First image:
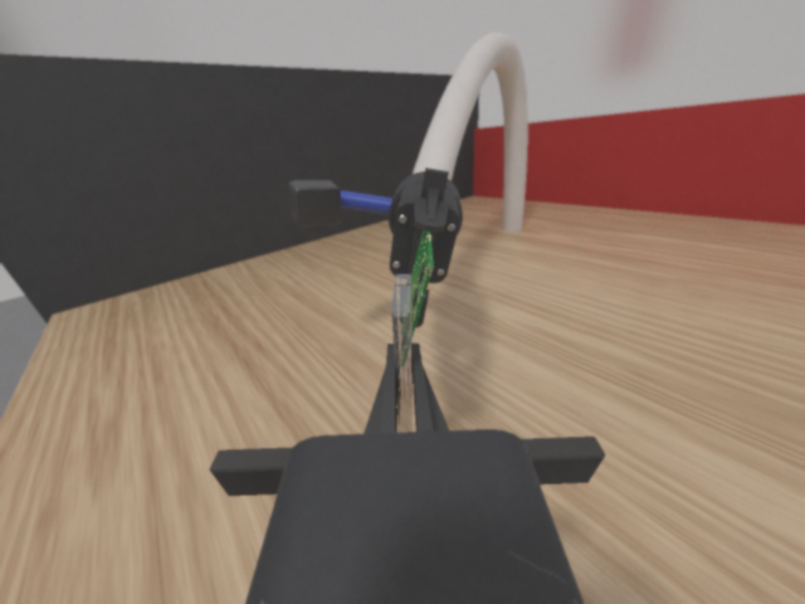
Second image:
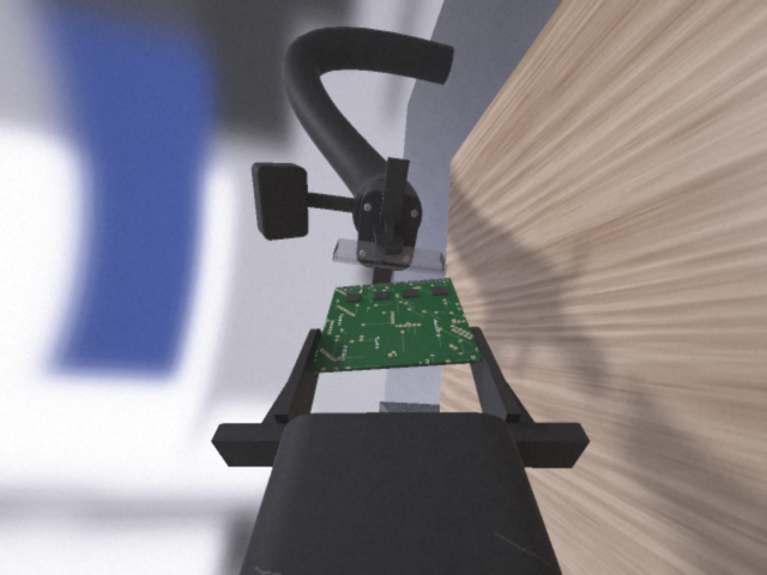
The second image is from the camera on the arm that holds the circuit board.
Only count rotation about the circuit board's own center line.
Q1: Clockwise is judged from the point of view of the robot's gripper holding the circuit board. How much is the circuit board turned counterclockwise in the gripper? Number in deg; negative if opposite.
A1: 4

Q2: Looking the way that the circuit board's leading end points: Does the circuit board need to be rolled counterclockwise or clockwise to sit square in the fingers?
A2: Clockwise

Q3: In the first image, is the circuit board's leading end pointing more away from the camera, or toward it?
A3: Toward
